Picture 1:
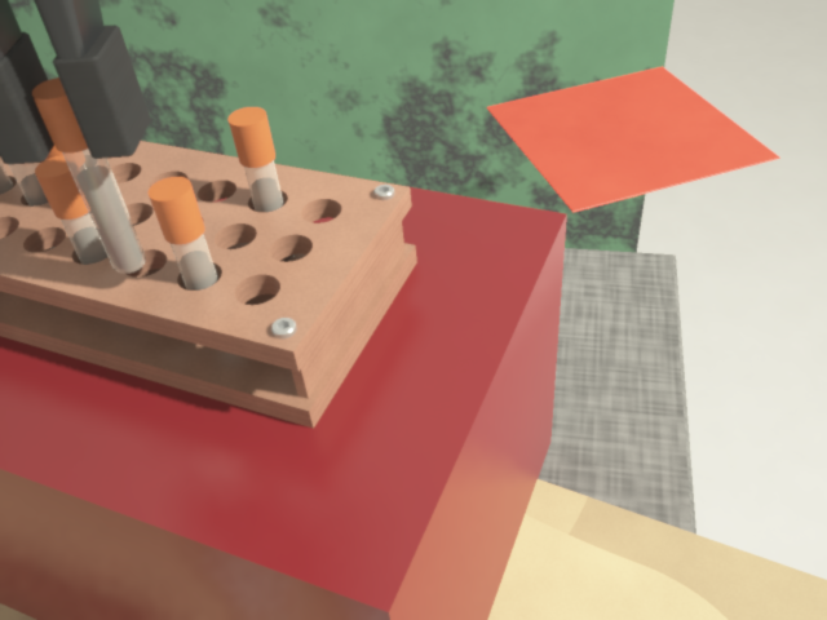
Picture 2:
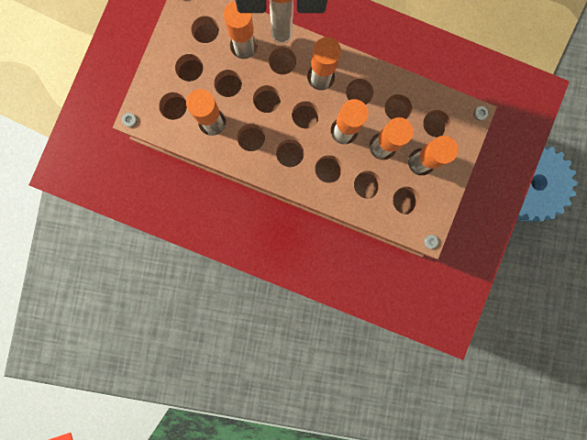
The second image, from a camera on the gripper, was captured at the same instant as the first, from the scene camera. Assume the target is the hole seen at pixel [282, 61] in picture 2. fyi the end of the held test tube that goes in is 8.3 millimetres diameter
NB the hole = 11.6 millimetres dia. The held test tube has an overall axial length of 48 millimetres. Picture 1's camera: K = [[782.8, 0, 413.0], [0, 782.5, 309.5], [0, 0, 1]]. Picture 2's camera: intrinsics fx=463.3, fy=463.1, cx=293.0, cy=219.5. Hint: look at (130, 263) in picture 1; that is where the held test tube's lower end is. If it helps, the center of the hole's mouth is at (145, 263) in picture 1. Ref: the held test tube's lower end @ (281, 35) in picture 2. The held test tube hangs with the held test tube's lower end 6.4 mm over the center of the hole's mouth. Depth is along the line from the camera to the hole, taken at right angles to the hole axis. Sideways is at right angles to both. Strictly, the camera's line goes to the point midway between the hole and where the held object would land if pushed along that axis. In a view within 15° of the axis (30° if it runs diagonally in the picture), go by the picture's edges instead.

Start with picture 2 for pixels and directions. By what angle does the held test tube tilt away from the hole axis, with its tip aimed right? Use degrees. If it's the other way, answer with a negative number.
0

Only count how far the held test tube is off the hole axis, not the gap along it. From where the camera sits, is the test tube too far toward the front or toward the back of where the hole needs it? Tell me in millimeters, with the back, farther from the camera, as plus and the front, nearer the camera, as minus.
+8.0 mm

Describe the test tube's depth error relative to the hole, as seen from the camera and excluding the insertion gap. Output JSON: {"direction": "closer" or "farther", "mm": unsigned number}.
{"direction": "farther", "mm": 8.0}
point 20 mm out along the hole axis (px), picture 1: (120, 200)
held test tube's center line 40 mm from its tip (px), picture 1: (70, 121)
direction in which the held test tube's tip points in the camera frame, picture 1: [0.08, 0.73, 0.68]
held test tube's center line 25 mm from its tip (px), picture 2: (281, 4)
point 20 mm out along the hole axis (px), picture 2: (282, 40)
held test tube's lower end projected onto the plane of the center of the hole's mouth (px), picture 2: (281, 42)
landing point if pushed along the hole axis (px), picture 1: (138, 282)
